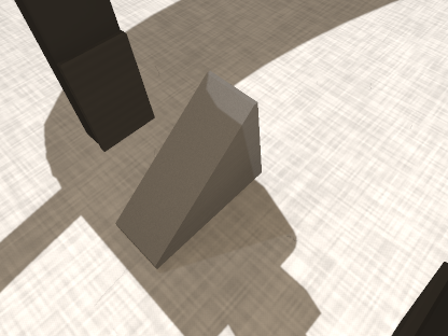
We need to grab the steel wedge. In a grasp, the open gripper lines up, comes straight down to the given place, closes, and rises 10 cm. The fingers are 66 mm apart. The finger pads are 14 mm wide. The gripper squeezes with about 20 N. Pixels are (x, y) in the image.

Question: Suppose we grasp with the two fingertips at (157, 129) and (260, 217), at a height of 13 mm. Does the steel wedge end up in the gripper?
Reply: Yes.
